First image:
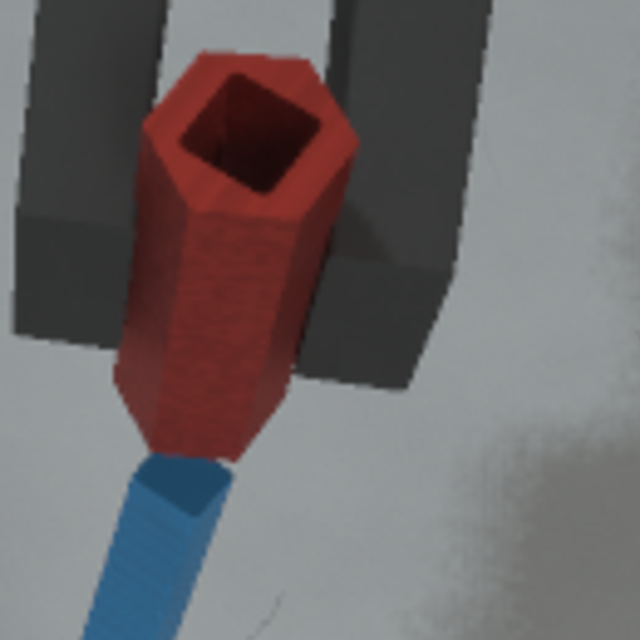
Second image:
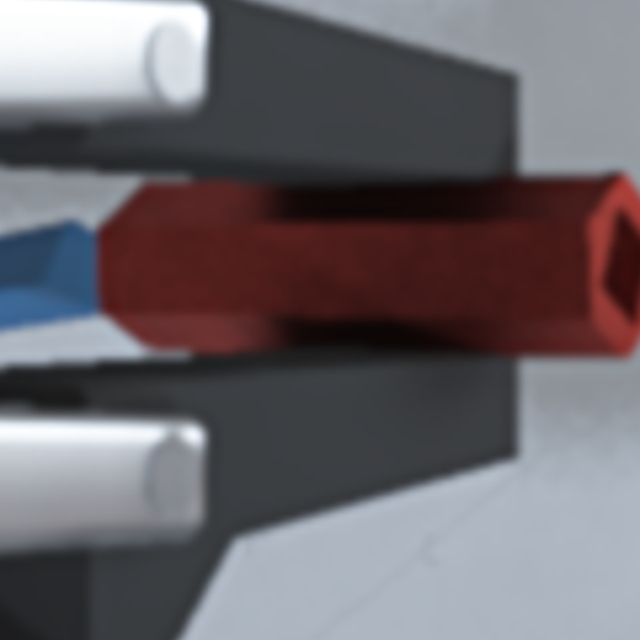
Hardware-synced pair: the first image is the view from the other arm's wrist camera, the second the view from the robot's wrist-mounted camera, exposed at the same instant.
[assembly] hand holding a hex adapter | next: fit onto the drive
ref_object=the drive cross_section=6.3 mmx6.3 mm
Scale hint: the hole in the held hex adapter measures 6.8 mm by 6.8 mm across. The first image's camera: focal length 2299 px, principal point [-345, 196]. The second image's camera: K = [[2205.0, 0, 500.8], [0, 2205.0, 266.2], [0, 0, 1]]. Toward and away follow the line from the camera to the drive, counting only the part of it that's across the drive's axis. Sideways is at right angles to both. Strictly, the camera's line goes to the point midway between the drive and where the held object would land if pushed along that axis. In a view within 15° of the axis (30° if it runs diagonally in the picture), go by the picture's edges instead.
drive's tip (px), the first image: [183, 475]
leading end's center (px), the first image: [198, 390]
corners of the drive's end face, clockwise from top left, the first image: [171, 432], [236, 474], [195, 519], [129, 476]
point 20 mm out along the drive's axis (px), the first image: [238, 312]
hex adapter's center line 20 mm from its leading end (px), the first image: [219, 284]
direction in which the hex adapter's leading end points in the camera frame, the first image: [0.13, 0.46, 0.88]
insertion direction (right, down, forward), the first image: [-0.04, 0.70, 0.71]
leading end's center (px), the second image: [140, 266]
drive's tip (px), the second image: [87, 267]
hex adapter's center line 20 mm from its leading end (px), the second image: [353, 266]
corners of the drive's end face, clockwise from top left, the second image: [70, 216], [130, 251], [104, 318], [43, 284]
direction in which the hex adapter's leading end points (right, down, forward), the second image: [-0.88, 0.00, 0.47]
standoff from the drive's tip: 9.3 mm
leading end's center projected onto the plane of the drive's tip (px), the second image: [77, 277]
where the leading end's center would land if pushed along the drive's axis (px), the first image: [174, 463]
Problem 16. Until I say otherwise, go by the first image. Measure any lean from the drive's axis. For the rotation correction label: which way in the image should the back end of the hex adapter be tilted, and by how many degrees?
Right, 2°
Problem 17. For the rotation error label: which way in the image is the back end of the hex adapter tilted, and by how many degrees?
Left, 2°
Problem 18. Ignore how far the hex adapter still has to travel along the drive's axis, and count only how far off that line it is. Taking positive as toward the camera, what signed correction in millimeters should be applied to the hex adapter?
+0.9 mm
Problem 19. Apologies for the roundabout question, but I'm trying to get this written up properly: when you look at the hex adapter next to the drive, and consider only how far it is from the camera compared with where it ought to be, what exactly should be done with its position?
Move it closer to the camera
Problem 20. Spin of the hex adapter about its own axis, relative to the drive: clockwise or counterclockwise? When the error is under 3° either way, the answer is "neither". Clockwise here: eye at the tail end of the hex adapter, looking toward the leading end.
neither
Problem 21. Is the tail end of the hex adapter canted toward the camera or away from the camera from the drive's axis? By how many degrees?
20° toward
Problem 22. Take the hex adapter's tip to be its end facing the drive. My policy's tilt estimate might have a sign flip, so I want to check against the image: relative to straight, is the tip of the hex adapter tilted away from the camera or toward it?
The tip is tilted away from the camera.
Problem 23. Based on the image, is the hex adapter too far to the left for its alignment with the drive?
Yes
